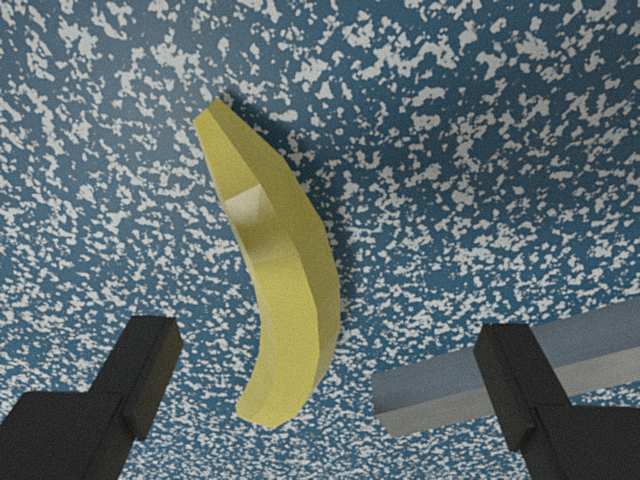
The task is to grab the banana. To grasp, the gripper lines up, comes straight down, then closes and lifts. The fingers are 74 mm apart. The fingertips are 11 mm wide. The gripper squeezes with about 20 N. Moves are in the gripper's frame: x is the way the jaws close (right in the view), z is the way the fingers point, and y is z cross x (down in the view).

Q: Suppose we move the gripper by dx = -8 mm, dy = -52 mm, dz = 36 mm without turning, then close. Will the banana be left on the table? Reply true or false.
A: true

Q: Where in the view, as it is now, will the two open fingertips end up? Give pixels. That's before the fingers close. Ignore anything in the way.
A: (150, 79) and (448, 81)
